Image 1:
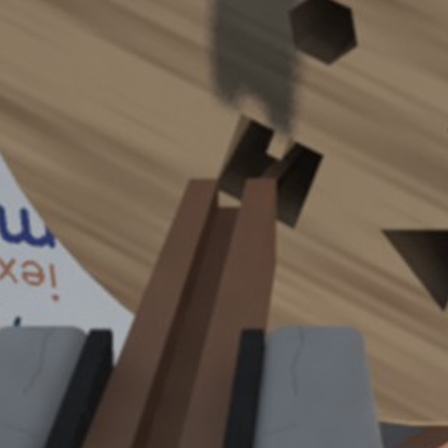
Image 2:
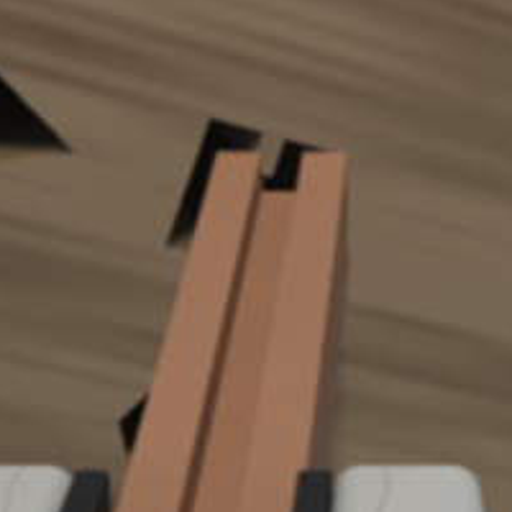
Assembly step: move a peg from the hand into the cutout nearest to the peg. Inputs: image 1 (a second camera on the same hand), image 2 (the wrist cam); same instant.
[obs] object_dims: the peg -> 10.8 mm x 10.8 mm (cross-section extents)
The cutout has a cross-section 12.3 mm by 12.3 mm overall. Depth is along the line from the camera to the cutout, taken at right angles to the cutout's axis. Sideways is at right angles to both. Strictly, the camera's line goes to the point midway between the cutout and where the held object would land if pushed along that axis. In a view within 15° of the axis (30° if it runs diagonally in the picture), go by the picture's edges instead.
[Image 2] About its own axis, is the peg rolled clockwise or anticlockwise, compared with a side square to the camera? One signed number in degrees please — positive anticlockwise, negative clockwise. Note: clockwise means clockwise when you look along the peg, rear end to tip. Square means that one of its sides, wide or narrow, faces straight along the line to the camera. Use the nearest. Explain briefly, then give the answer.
Across its tip, its midline runs from x=227, y=208 to x=341, y=208
Square to the camera, that would run from x=228, y=197 to x=340, y=218
So it's rolled about 11° anticlockwise
Answer: 11
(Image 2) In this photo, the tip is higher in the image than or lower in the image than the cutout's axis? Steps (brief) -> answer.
Tip at x=284, y=208, cutout at x=251, y=199
Gap along the axis ≈ 9.8 mm
Pushed straight in, it lands at x=259, y=177
Its miss has a component of 22.0 px toward the top of the picture
Scale that way ≈ 10.74 px/mm
Offset = 22.0 / 10.74 = 2.0 mm
Answer: Higher
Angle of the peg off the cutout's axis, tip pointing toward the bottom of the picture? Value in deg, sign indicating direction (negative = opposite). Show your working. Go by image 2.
Tip at x=284, y=208
30 mm back along its center line: x=248, y=400
If it were straight, that would be at x=382, y=330
The difference has a component of 64.4 px toward the bottom of the picture
At about 13.55 px/mm, that's 64.4 / 13.55 = 4.8 mm
Its rear end leans asin(4.8 / 30) = 9° that way, so its tip points toward the top of the picture
Answer: -9
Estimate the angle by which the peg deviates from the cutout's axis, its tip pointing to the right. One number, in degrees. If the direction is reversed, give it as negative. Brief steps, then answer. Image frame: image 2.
Tip at x=284, y=208
30 mm back along its center line: x=248, y=400
If it were straight, that would be at x=382, y=330
The difference has a component of 129.9 px to the left
At about 13.99 px/mm, that's 129.9 / 13.99 = 9.3 mm
Its rear end leans asin(9.3 / 30) = 18° that way, so its tip points to the right
Answer: 18
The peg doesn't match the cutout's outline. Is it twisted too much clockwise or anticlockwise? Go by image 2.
anticlockwise
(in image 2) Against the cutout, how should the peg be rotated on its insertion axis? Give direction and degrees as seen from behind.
Clockwise 22°
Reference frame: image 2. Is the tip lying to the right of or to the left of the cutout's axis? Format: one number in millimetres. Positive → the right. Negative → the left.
0.8
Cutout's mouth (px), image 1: x=267, y=171
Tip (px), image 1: x=233, y=218
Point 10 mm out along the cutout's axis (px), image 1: x=238, y=205
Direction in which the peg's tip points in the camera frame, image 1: [0.00, -0.15, 0.99]
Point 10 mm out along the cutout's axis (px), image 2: x=276, y=232
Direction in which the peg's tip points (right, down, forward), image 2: [0.00, -0.32, 0.95]
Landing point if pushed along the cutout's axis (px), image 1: x=262, y=184
